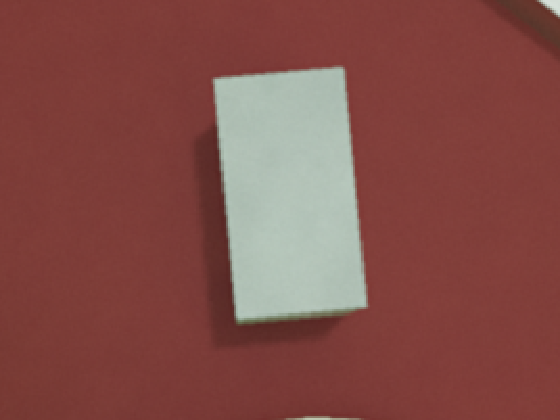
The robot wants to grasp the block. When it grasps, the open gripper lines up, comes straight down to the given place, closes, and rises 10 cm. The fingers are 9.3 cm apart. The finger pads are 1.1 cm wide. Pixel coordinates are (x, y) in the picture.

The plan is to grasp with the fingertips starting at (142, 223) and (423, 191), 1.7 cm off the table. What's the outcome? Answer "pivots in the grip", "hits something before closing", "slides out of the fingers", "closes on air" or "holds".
holds
